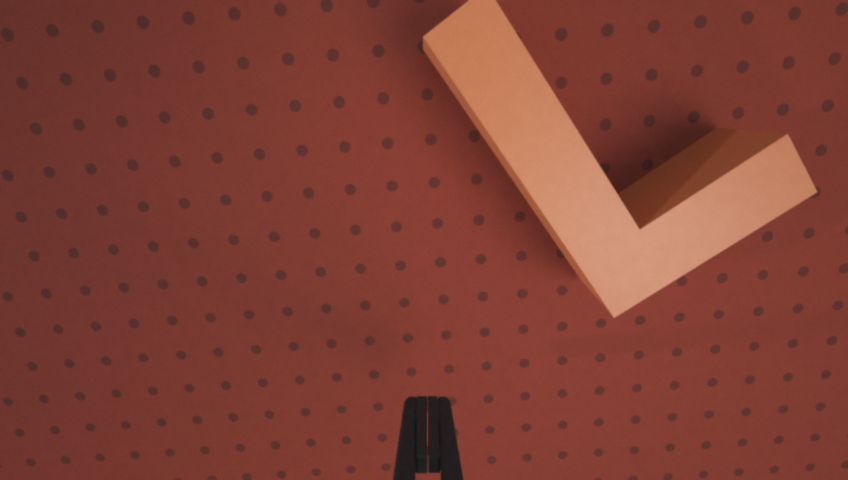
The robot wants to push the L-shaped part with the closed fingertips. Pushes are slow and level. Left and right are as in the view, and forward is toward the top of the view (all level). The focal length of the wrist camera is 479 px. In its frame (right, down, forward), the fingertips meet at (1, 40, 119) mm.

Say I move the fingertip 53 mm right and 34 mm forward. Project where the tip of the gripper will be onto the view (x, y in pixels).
(657, 272)

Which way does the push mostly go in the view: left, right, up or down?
right

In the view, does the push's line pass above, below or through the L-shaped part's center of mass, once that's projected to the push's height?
Below it

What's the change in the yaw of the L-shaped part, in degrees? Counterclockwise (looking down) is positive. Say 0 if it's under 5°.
21
